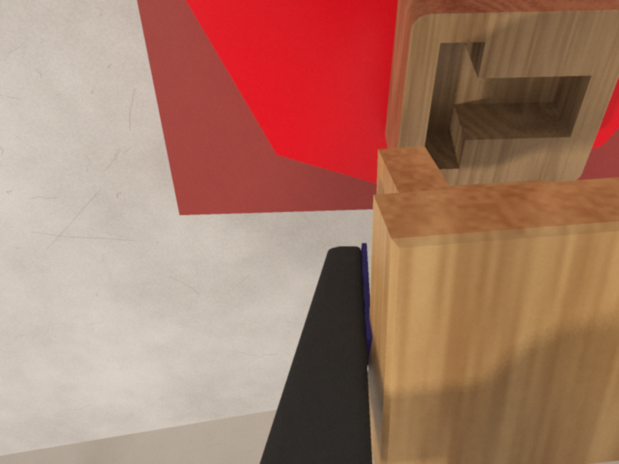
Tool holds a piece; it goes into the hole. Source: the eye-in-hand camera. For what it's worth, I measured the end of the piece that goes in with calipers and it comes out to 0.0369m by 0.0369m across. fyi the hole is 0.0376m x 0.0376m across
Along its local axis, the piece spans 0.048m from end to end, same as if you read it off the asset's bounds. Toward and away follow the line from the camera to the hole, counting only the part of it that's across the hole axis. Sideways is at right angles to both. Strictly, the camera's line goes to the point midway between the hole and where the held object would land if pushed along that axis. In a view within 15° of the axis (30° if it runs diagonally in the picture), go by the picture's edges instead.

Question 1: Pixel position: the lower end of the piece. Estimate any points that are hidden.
(456, 218)
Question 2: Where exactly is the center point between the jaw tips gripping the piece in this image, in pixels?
(497, 260)
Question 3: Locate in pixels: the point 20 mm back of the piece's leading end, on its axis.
(487, 269)
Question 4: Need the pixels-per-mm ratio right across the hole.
4.3
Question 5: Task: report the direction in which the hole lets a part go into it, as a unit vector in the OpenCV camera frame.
[-0.04, -0.72, 0.70]
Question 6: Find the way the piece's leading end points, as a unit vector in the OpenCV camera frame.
[-0.11, -0.51, 0.85]
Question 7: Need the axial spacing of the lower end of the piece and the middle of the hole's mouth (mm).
31
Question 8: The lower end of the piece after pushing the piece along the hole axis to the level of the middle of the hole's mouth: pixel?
(432, 131)
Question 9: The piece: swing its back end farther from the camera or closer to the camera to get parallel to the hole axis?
farther
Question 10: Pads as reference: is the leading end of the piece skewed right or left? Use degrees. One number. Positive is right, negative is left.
-6.2
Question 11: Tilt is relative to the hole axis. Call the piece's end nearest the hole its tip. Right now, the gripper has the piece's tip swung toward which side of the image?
Left
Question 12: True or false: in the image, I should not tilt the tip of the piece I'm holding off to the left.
True
